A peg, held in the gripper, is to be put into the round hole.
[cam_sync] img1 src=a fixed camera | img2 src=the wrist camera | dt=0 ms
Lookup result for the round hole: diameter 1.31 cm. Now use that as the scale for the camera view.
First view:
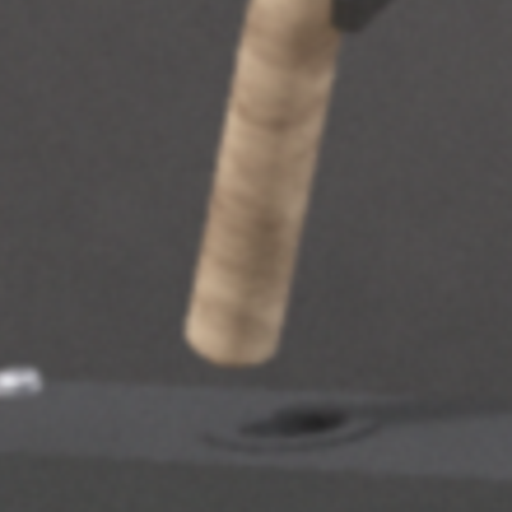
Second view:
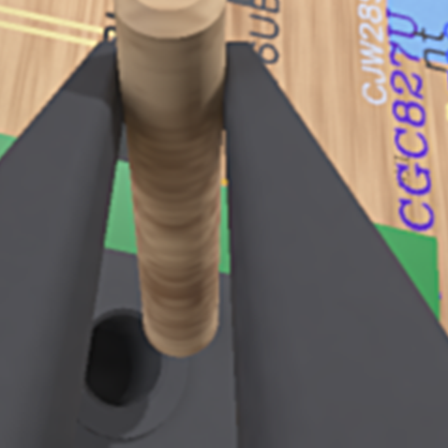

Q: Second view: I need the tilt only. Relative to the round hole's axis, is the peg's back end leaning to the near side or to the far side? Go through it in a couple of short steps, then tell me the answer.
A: Tip at (181, 324)
50 mm back along its center line: (174, 124)
If it were straight, that would be at (346, 258)
The difference has a component of 92.8 px to the near side
At about 8.16 px/mm, that's 92.8 / 8.16 = 11.4 mm
Its back end leans asin(11.4 / 50) = 13° that way, so its tip points to the far side
Final answer: Near side
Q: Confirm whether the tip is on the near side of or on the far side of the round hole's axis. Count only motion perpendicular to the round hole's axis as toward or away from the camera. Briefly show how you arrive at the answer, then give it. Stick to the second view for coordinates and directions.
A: The second view: tip at (181, 324), round hole at (123, 358)
The first view: tip at (229, 349), round hole at (290, 422)
Let g be the gap along the axis, d the offset away from the second view's camera, and s the offset downward in the second view
s ≈ -1.6 mm
In the second view it looks 9.4 mm out along the axis: 0.31 g + 0.95 d + 0.02 s = 9.4
In the first view it looks 9.4 mm out along the axis: 0.97 g + 0.24 s = 9.4
Solving: g = 10.1 mm, d = 6.6 mm
Final answer: Far side
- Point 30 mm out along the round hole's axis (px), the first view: (272, 181)
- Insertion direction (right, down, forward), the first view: [0.11, 0.97, 0.22]
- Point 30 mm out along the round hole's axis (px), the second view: (193, 333)
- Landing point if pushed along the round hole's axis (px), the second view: (158, 333)
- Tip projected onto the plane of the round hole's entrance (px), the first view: (235, 429)
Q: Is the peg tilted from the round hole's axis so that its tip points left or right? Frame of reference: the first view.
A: Left
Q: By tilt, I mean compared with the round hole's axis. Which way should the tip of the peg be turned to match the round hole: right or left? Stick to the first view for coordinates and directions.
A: Right
